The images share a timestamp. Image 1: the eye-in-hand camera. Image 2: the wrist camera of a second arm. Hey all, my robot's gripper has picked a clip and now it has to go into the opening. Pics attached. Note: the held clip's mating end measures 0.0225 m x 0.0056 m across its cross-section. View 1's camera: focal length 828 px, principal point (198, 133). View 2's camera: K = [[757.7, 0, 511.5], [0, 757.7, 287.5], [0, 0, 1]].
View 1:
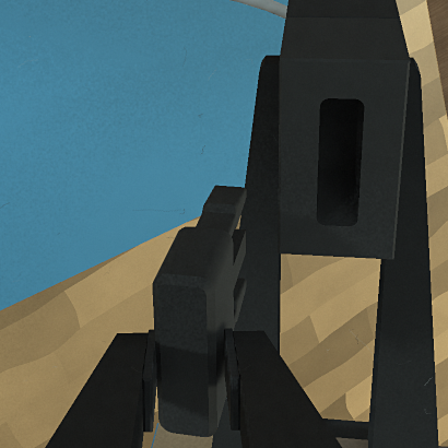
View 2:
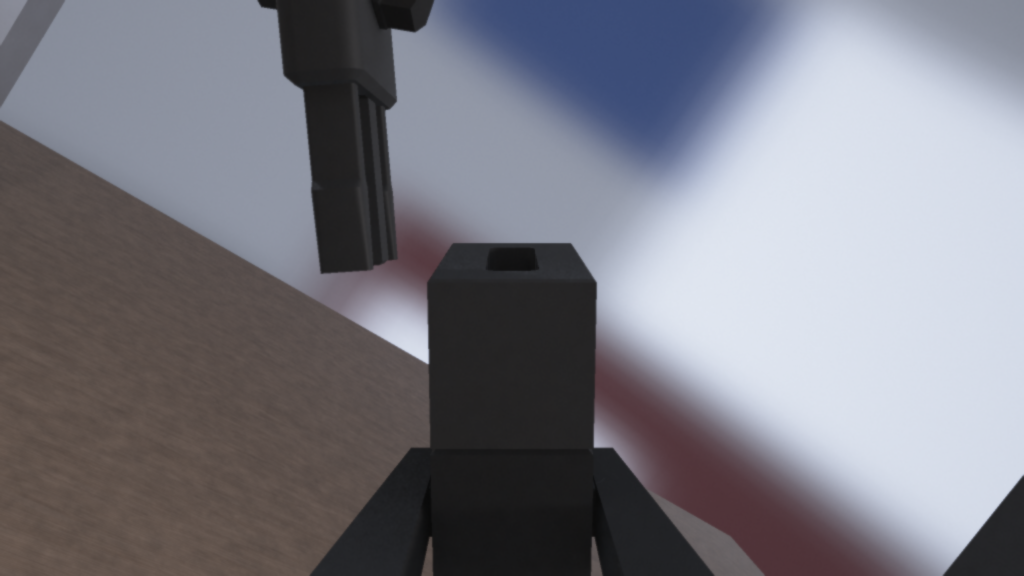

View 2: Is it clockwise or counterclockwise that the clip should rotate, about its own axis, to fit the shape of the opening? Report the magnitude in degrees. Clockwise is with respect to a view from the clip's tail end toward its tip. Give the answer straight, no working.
0°

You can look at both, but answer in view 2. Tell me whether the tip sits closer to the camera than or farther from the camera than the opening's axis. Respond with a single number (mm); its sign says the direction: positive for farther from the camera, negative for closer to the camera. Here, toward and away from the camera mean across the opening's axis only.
-13.1

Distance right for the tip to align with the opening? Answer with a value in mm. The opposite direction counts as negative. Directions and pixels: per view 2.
19.7

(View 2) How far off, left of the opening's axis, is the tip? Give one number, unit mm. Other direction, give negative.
19.7

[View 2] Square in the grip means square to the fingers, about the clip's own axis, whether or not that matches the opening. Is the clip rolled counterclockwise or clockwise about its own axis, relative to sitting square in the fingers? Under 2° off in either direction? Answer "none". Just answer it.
none

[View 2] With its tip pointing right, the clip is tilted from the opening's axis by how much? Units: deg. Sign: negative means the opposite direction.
4

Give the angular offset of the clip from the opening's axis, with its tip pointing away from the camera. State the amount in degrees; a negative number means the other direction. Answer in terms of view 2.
-5

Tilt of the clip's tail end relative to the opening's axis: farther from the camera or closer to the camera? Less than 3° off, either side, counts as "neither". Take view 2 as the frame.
Farther

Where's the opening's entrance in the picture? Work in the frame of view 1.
(339, 164)

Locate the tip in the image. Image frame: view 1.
(230, 238)

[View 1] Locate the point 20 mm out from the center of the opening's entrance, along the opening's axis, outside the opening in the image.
(340, 229)

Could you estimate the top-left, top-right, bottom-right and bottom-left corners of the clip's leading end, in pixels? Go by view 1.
(214, 185), (246, 187), (246, 289), (215, 286)

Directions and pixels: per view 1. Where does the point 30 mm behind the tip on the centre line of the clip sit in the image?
(193, 337)

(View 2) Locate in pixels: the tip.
(363, 265)

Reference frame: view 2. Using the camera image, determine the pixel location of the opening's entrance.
(511, 257)

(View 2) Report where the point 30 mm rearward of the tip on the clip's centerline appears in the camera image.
(340, 16)

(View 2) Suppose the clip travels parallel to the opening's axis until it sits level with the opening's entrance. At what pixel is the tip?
(363, 274)

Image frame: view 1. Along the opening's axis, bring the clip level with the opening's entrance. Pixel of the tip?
(231, 235)
